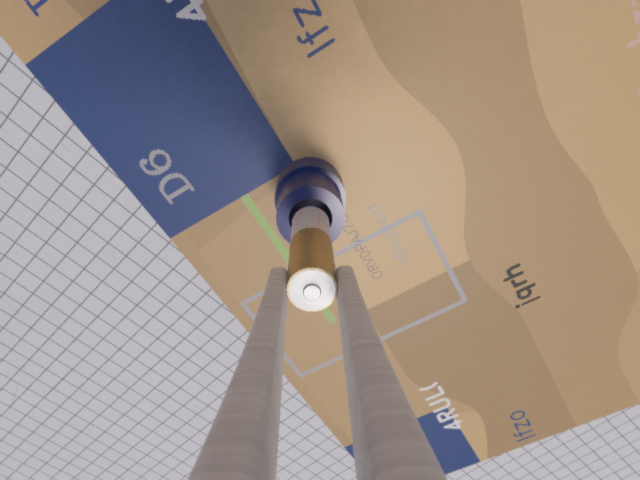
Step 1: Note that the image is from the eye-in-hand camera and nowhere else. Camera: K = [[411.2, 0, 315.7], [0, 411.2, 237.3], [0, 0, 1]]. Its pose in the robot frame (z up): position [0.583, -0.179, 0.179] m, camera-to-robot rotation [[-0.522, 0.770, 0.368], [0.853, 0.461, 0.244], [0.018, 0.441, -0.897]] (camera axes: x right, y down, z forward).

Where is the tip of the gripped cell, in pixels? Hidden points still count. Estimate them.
(310, 223)

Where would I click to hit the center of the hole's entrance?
(310, 219)

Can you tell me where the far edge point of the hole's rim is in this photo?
(310, 238)

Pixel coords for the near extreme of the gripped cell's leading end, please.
(310, 206)

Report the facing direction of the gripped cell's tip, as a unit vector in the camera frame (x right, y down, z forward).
[-0.02, -0.40, 0.92]

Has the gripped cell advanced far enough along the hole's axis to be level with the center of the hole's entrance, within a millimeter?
Yes

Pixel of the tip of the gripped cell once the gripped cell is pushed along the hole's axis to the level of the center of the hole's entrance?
(310, 223)

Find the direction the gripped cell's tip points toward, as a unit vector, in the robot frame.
[0.04, 0.02, -1.00]

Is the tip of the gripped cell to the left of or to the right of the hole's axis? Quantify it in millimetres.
0 mm

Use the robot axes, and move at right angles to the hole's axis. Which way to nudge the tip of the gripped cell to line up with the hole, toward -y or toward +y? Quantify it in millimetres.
-y, 1 mm

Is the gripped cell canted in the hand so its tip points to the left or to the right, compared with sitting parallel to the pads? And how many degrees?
0°

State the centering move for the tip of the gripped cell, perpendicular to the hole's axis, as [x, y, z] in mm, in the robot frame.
[-1.4, -0.8, 0.0]

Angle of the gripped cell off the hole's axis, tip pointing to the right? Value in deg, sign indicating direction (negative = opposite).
0

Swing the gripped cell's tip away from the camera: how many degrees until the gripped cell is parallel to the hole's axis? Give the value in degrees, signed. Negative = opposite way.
-3

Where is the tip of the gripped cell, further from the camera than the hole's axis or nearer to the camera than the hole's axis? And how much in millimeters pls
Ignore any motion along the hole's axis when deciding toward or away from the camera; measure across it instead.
Further, 2 mm

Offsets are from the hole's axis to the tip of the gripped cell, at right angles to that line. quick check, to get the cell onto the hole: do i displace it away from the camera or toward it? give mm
toward the camera, 2 mm

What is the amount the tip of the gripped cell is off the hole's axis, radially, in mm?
2 mm
